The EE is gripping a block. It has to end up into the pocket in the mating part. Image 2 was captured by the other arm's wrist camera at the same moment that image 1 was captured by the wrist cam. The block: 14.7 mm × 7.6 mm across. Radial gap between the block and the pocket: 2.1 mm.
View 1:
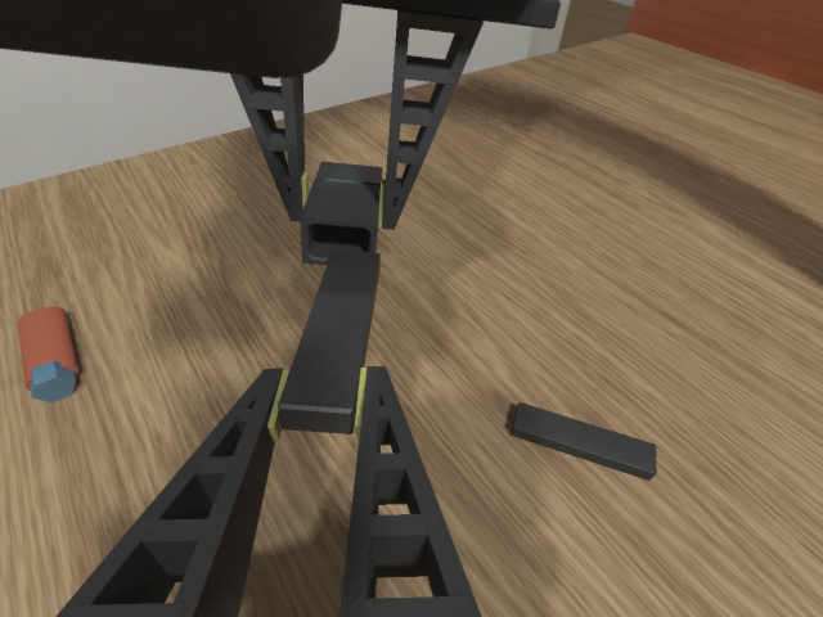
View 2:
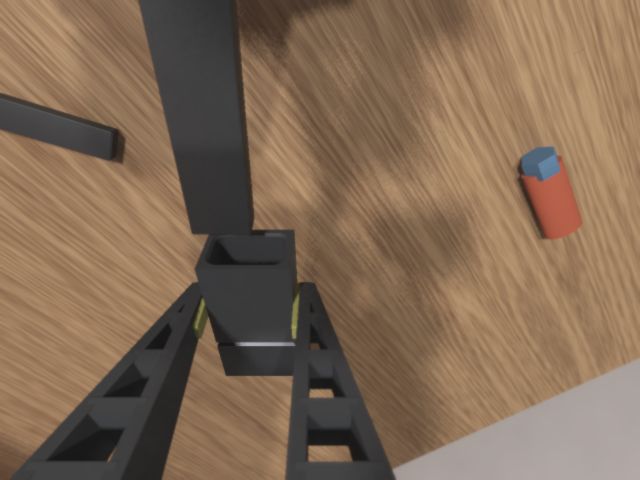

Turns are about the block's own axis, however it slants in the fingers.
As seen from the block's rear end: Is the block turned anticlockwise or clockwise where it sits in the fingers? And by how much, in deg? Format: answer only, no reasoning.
clockwise, 5 degrees
